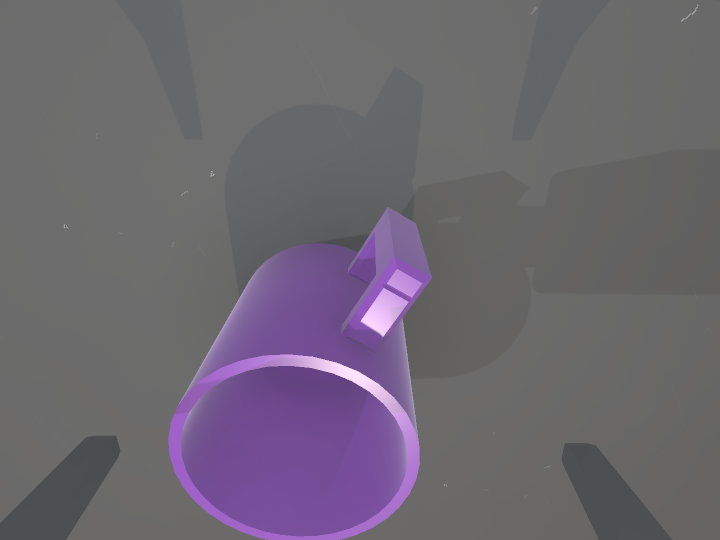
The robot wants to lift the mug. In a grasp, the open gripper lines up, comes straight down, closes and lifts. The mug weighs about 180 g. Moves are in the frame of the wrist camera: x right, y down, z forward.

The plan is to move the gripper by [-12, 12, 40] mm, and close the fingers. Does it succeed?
Yes
